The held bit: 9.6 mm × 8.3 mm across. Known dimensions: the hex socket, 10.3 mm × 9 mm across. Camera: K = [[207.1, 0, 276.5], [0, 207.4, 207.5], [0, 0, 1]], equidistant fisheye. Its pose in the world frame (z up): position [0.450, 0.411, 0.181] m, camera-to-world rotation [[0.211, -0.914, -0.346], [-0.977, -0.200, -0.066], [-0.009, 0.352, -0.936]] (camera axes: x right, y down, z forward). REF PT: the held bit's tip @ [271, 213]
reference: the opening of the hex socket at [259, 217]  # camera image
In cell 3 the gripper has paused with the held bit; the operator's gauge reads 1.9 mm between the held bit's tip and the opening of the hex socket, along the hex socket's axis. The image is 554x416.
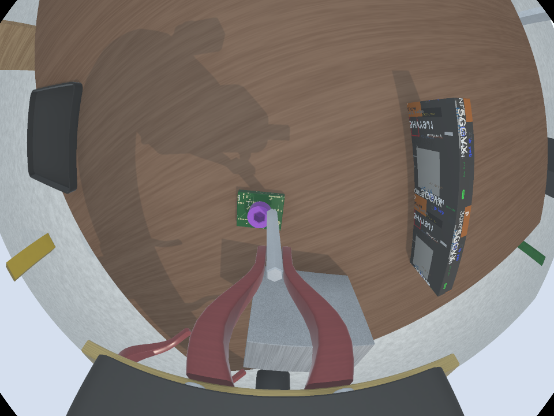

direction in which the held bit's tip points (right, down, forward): [-0.04, -0.35, 0.93]
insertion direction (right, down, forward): [0.01, -0.35, 0.94]
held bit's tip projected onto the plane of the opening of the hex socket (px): [271, 212]
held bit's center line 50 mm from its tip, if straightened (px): [269, 245]
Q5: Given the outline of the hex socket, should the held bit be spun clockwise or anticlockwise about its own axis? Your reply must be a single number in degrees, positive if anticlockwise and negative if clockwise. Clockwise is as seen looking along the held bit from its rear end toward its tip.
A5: -4
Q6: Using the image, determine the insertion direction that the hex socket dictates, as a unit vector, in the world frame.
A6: [0.00, 0.00, -1.00]
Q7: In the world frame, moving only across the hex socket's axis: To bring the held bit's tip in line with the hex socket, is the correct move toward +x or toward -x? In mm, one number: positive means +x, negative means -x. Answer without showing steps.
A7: -6
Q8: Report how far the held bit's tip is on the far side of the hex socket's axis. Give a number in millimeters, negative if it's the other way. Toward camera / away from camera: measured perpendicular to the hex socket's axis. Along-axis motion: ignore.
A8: -6
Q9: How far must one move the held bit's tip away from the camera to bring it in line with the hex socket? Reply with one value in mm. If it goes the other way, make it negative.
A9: 6
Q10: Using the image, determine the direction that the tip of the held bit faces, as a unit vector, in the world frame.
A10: [-0.01, 0.05, -1.00]
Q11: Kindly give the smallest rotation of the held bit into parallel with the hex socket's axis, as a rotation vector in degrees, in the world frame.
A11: [-3, -1, 0]
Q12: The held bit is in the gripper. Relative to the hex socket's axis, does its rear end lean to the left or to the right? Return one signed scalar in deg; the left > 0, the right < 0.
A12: -3
